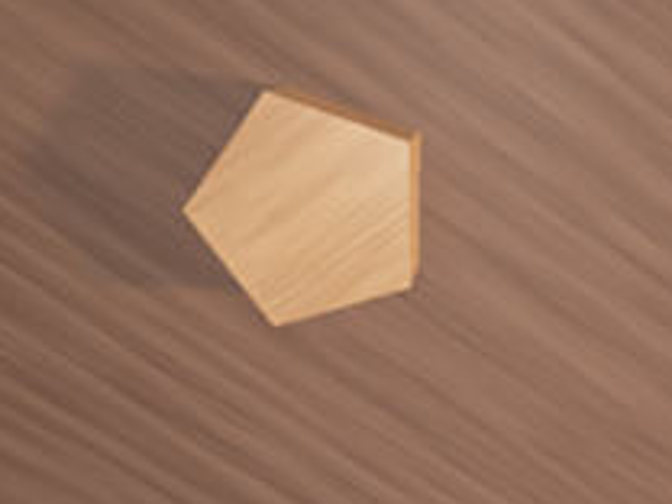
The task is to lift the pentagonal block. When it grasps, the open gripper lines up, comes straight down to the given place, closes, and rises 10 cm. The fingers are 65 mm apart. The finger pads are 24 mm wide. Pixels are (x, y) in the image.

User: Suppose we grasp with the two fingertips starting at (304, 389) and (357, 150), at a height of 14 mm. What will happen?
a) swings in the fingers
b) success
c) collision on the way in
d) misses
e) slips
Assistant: c
